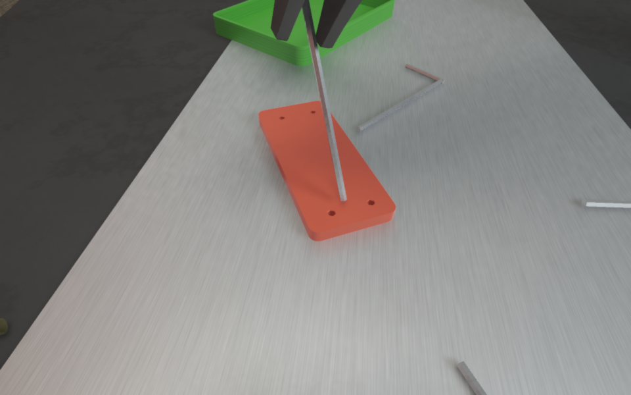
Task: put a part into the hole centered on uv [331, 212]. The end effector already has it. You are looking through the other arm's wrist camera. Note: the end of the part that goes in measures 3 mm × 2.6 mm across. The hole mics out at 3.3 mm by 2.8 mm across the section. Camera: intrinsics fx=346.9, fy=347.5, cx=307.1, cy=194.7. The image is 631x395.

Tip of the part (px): [343, 200]
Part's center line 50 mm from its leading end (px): [319, 77]
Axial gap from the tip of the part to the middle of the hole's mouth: 3 mm
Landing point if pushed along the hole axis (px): [342, 204]
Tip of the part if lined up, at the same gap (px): [332, 208]

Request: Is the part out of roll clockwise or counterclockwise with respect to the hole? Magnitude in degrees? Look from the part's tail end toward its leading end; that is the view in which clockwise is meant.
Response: Hard to tell from this view: probably between 37° clockwise and 6° counterclockwise. A closer look or another angle would help.

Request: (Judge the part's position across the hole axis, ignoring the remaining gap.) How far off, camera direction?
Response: 5 mm too far from the camera.

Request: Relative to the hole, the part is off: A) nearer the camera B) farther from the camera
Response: B

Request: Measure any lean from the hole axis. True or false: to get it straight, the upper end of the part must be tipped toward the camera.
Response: True

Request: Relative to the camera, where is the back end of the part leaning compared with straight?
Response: Away from the camera

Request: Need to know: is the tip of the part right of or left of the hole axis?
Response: Right

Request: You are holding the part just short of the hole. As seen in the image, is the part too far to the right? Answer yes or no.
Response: Yes
